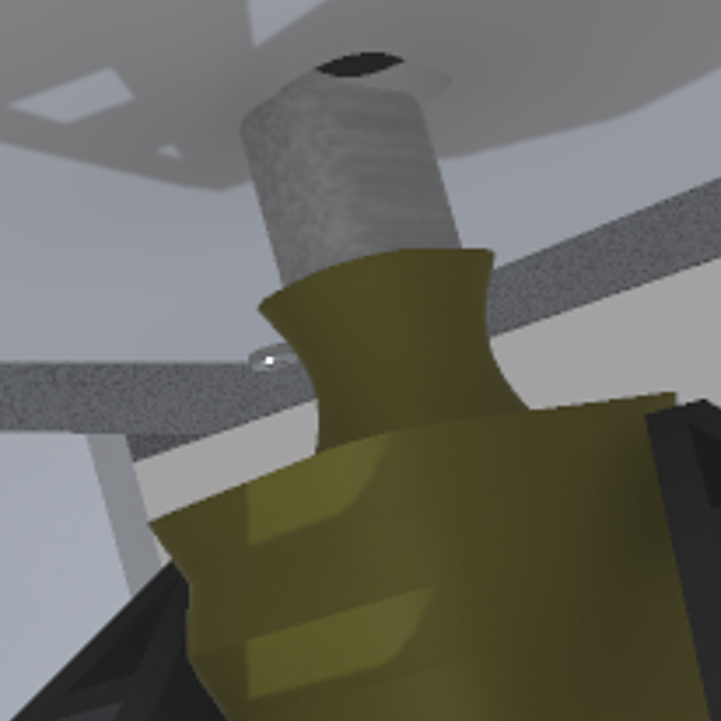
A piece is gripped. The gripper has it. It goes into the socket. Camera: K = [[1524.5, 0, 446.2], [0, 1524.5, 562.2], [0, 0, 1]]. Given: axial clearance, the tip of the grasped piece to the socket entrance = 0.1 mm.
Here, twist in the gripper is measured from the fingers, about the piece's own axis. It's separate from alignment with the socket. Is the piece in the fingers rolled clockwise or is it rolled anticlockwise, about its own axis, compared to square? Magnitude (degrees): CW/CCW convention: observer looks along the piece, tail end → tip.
30° anticlockwise
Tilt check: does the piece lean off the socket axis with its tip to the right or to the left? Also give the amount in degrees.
0°
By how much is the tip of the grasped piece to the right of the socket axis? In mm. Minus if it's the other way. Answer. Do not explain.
-3.0
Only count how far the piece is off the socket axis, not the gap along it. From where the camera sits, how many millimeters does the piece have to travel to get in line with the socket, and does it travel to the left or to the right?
3.0 mm, to the right
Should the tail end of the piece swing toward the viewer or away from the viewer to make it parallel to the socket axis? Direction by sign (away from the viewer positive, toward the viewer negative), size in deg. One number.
0
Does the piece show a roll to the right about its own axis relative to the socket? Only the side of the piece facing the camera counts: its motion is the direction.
no
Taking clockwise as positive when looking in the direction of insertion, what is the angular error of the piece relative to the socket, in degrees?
-10°
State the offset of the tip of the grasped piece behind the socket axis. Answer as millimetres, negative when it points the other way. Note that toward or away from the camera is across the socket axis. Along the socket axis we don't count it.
1.9
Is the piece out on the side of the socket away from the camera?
Yes
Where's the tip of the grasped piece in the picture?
[330, 111]
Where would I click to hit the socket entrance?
[366, 89]
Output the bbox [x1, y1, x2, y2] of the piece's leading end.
[241, 82, 414, 137]
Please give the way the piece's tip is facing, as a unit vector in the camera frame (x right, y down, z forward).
[-0.27, -0.96, 0.03]
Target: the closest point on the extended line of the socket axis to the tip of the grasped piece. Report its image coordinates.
[367, 91]
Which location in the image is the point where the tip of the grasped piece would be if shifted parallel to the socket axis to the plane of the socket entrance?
[329, 109]
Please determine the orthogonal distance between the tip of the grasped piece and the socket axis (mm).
3.6
